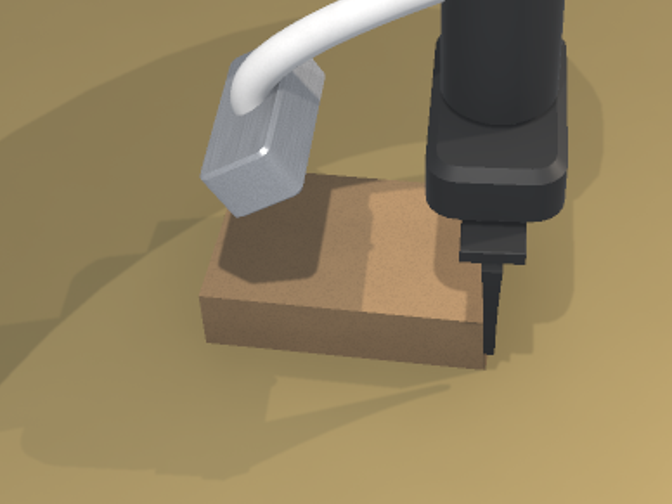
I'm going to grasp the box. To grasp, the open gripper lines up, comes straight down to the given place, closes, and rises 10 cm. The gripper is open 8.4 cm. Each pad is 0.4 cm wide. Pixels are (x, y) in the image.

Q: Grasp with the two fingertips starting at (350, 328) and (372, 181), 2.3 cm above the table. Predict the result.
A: It's held firmly, and lifts cleanly.
